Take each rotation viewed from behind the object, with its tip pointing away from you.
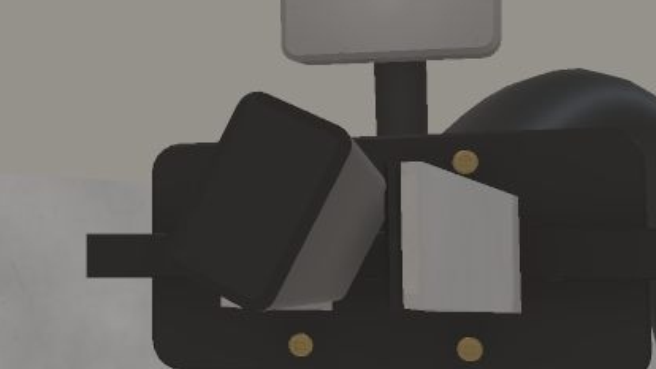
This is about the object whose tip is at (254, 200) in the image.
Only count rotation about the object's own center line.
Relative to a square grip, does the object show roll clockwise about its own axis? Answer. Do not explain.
no
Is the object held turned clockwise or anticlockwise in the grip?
anticlockwise
